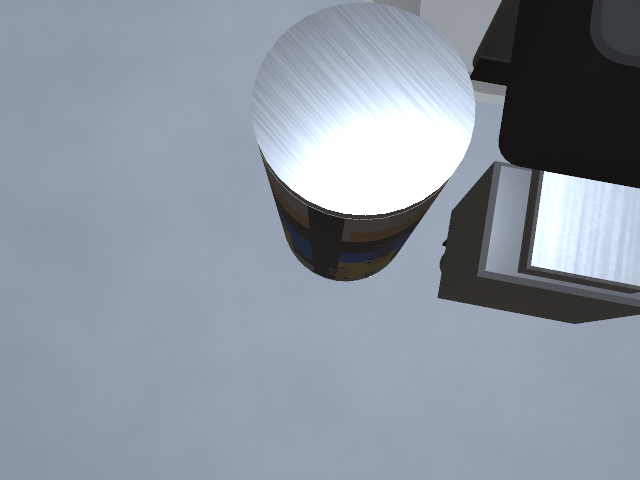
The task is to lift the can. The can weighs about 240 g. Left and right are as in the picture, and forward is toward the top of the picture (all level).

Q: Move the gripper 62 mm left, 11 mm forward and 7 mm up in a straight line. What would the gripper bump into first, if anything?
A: The can
